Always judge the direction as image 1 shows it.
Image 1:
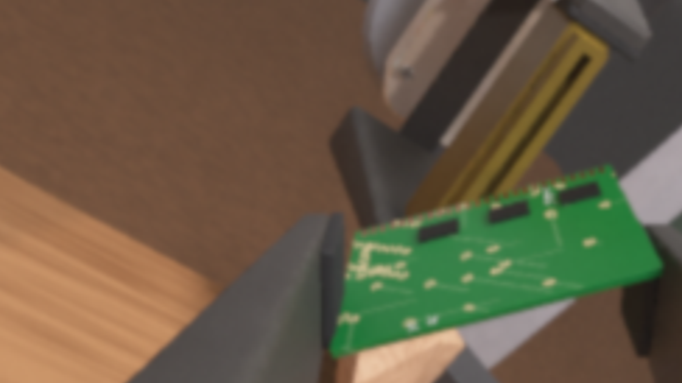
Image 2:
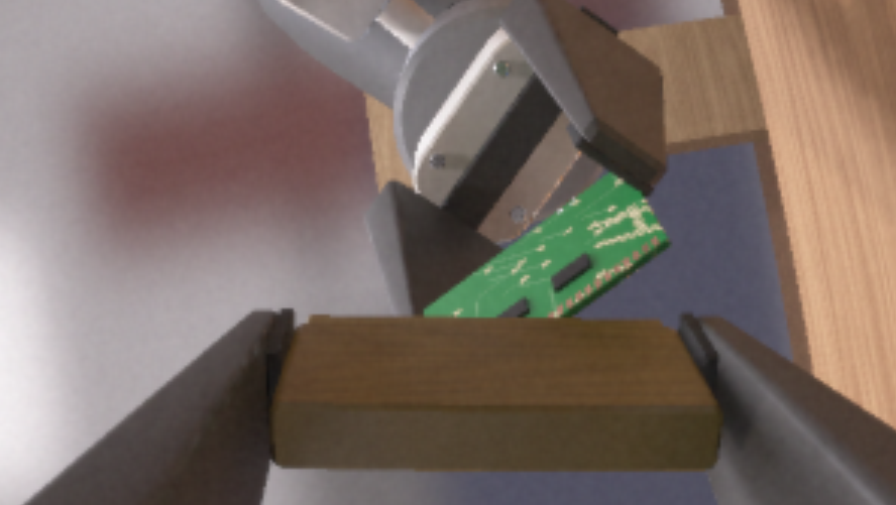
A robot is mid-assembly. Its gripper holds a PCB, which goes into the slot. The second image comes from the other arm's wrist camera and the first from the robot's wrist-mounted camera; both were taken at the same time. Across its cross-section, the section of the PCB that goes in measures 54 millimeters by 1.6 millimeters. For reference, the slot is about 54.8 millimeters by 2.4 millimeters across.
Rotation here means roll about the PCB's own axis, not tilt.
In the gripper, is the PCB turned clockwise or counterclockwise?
Counterclockwise
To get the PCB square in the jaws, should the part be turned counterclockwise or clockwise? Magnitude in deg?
Clockwise, 17 degrees
